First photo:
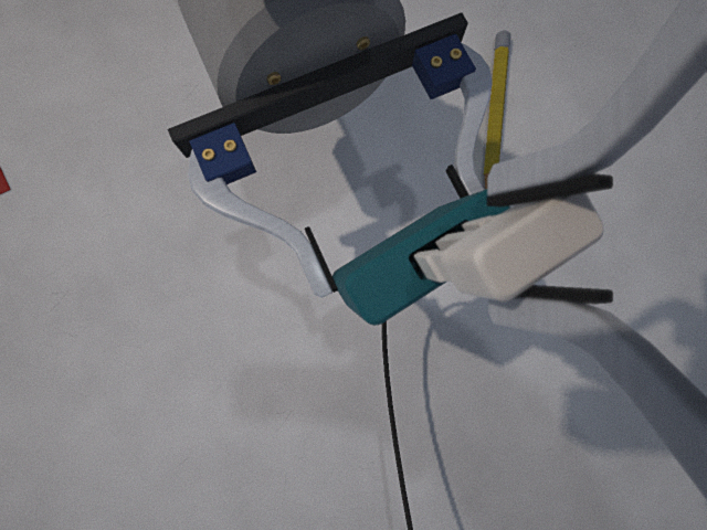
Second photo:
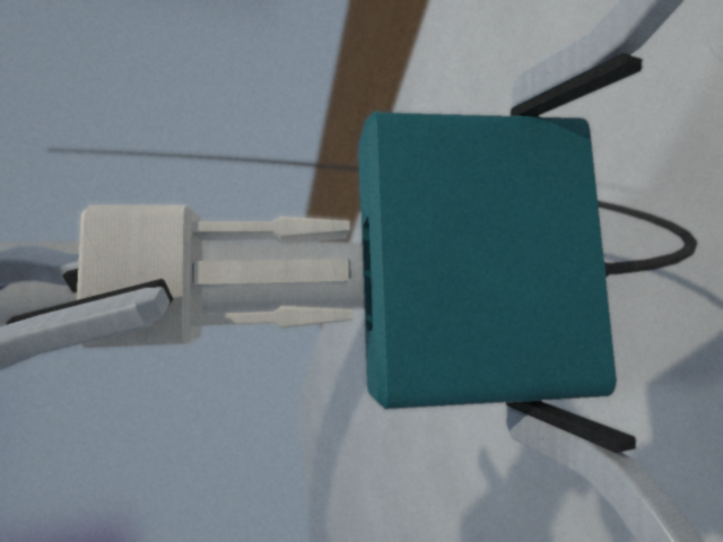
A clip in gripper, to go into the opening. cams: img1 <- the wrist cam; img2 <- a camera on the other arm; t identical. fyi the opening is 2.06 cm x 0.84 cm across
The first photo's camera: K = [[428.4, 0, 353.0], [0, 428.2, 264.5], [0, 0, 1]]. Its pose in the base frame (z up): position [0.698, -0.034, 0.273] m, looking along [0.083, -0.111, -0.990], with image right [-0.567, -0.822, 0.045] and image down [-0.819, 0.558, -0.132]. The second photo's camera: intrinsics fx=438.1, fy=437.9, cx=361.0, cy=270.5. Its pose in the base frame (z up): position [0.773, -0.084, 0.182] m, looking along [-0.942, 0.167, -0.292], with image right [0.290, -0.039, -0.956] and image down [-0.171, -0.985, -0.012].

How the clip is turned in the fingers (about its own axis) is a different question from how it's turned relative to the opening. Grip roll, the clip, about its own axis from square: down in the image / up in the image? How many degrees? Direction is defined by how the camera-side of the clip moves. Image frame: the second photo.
Up, 31°

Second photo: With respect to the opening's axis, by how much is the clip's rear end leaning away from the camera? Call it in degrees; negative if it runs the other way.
0

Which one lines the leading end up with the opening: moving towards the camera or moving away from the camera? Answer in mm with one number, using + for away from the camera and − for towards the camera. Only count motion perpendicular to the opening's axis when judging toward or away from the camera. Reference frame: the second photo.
0.0

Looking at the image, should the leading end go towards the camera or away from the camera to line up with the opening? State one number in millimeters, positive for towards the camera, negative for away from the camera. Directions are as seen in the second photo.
0.0

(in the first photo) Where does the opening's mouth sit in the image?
[444, 249]

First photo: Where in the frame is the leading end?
[447, 250]

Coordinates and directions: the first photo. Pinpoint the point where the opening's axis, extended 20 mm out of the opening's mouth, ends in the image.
[475, 247]

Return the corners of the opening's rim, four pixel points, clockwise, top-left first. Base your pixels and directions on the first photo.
[406, 256], [467, 217], [482, 243], [421, 282]

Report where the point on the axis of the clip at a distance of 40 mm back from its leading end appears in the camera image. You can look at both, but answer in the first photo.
[529, 244]

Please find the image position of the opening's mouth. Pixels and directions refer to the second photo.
[367, 274]

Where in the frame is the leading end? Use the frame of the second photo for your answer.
[349, 272]

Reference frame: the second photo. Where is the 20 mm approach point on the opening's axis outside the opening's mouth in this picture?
[256, 276]

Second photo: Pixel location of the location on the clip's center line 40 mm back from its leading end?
[116, 277]

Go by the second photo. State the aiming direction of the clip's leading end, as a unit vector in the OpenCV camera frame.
[0.99, -0.02, 0.13]

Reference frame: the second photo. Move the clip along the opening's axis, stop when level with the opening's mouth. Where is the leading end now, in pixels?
[367, 271]

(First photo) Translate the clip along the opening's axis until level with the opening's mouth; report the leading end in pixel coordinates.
[443, 250]
